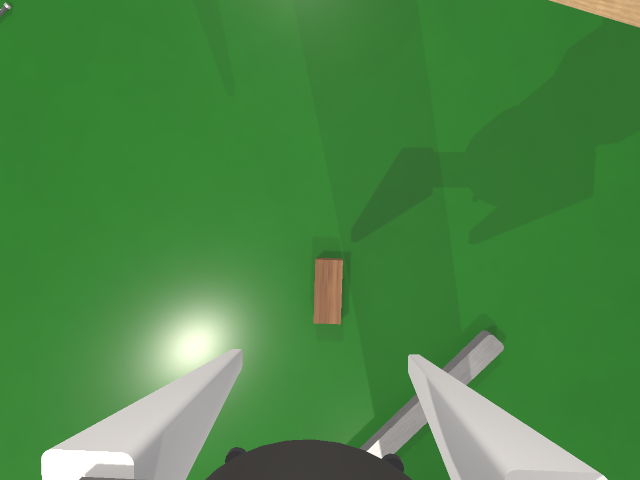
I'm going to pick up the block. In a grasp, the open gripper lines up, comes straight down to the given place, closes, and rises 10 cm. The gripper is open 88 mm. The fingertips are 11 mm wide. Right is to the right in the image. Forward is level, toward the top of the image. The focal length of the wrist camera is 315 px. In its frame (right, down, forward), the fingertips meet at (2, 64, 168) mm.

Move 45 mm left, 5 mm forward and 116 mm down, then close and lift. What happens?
A finger hits the block on the way in.

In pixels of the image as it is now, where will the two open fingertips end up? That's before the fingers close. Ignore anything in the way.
(230, 296) and (326, 298)
